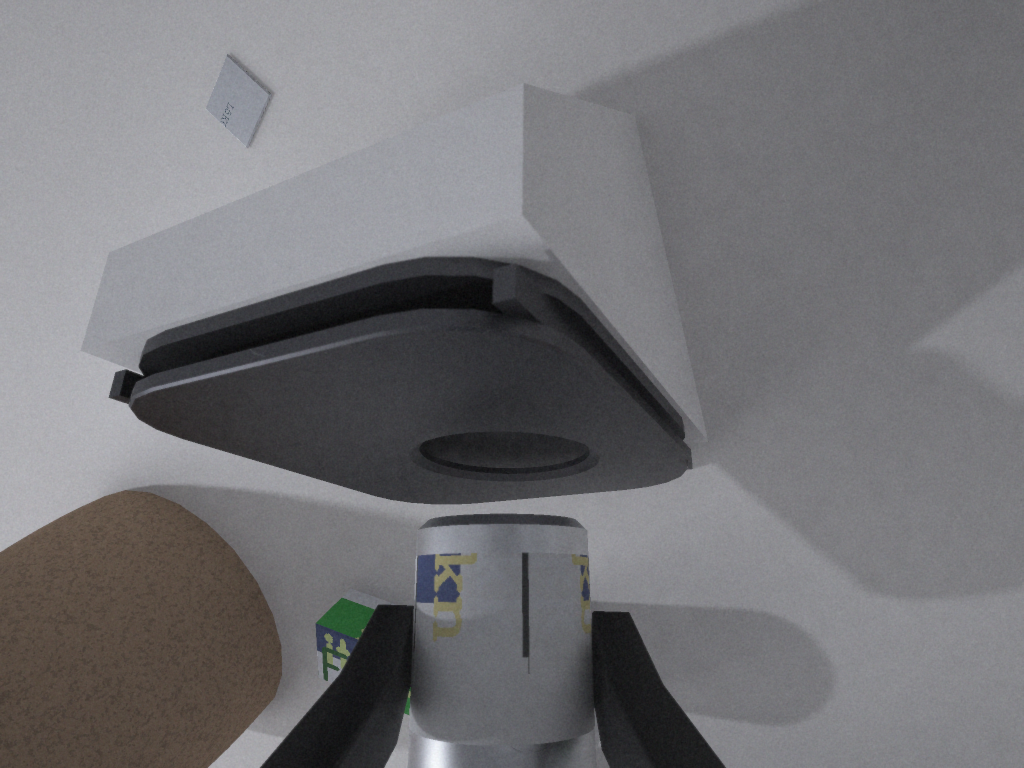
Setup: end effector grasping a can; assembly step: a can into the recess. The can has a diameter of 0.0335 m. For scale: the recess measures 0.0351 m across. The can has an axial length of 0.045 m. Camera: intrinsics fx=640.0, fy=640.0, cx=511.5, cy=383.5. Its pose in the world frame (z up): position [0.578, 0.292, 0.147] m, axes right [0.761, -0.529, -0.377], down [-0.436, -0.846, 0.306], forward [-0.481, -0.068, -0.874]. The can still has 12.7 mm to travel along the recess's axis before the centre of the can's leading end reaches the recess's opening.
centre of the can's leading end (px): (502, 521)
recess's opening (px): (504, 459)
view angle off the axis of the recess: 75°
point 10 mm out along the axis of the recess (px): (503, 508)
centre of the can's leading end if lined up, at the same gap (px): (503, 521)
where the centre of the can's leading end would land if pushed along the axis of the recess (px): (503, 459)
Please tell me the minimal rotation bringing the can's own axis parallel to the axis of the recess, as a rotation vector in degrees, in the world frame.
[-4, 2, 1]
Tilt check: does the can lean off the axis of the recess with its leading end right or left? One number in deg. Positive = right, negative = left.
-1
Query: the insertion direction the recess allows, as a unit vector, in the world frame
[0.24, 0.75, -0.61]
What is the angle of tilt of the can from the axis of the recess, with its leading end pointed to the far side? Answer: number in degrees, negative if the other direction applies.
-4
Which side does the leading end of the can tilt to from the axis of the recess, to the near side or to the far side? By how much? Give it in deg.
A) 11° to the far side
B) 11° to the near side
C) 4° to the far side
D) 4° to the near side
D
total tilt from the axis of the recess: 4°
